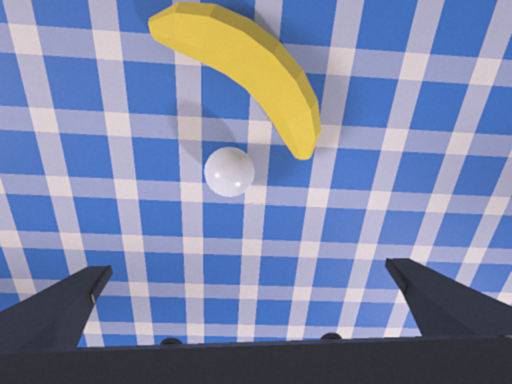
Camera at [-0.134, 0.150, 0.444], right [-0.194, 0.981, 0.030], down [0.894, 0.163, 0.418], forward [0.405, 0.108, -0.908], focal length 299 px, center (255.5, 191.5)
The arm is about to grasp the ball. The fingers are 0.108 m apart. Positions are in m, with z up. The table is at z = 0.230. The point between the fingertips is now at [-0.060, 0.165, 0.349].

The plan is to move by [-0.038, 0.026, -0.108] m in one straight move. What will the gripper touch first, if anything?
Nothing

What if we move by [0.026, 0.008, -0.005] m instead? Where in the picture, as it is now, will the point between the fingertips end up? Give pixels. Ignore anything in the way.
[256, 307]

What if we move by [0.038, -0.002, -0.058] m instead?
[234, 253]

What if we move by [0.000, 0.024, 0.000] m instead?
[308, 273]

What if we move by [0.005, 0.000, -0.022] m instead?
[247, 244]

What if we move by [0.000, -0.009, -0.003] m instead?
[228, 258]

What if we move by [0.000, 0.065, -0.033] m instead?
[372, 242]

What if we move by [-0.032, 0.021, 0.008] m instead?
[329, 214]

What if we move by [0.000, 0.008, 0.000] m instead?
[269, 268]
